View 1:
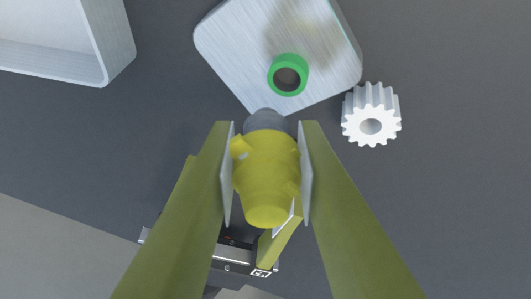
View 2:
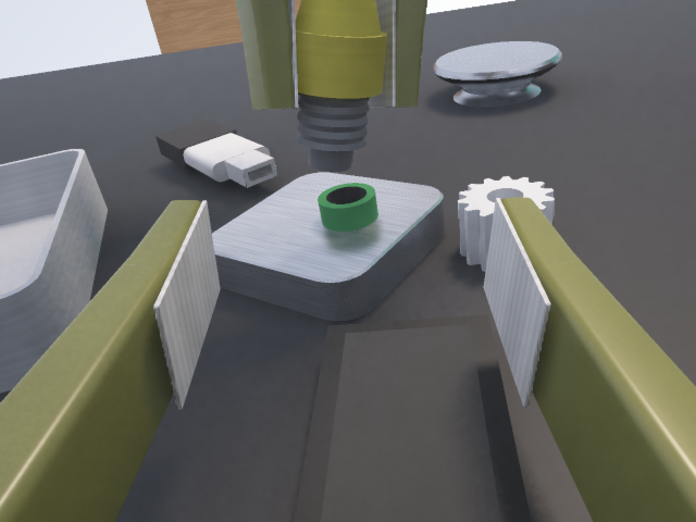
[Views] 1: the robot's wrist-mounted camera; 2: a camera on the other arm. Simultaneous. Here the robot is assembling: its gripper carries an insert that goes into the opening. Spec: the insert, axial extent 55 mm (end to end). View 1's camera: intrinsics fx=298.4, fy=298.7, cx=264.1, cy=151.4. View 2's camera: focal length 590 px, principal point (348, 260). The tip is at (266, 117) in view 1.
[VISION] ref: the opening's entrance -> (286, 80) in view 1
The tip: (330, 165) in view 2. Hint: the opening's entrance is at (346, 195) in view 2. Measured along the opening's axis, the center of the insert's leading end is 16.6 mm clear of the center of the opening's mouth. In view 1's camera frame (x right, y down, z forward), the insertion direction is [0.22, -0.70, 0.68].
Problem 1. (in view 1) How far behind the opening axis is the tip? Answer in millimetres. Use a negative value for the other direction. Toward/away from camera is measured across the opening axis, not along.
12.8
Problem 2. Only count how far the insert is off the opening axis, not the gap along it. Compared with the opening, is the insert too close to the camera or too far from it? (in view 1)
Too far
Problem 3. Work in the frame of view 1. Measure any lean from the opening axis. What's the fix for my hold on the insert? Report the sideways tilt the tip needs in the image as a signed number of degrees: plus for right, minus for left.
12°
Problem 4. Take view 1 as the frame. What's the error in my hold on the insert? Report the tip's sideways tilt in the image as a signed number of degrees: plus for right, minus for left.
-12°
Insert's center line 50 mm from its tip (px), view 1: (266, 206)
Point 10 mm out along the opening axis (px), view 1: (283, 91)
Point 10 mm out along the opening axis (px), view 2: (341, 167)
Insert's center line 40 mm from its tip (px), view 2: (337, 26)
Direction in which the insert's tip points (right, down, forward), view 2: [-0.07, 0.89, 0.46]
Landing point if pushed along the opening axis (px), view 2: (338, 213)
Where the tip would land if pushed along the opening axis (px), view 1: (273, 97)
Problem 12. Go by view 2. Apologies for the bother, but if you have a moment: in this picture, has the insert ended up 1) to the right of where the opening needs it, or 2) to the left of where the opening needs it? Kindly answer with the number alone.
2
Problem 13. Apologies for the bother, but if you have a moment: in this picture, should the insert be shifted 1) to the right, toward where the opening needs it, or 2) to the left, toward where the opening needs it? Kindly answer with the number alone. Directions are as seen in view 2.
1
